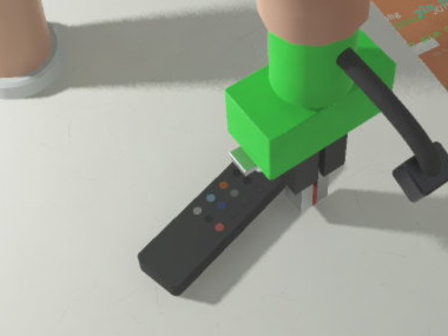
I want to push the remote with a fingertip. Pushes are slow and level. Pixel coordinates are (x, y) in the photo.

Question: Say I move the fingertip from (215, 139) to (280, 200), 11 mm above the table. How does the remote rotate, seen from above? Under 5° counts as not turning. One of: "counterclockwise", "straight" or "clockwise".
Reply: clockwise
